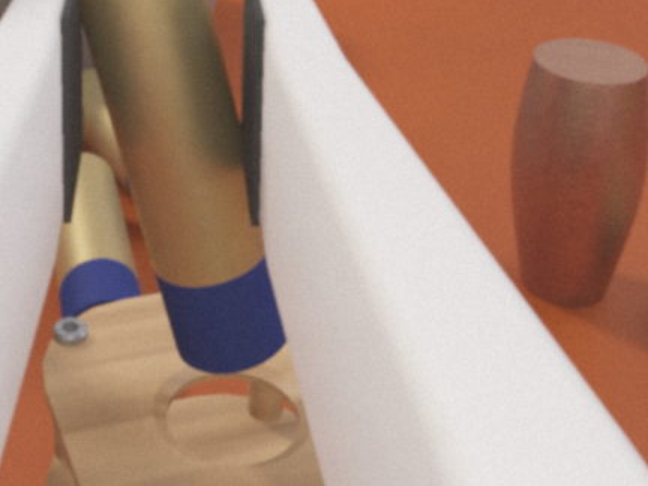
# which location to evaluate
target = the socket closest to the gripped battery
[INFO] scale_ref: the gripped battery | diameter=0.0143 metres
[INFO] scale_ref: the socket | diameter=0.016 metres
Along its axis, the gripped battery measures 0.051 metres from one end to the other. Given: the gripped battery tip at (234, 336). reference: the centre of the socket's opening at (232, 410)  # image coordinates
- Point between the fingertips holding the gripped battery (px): (162, 55)
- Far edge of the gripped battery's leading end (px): (235, 300)
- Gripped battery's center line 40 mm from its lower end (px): (153, 41)
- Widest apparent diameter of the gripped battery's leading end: 117 px
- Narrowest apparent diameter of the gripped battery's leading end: 73 px
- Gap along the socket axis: 7.8 mm
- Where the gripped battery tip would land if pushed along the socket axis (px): (232, 389)
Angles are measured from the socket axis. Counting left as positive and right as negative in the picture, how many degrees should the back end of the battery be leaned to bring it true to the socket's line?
-14°
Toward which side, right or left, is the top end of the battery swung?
left
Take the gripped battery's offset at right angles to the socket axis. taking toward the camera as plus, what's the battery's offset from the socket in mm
-3.6 mm
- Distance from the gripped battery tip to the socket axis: 3.6 mm
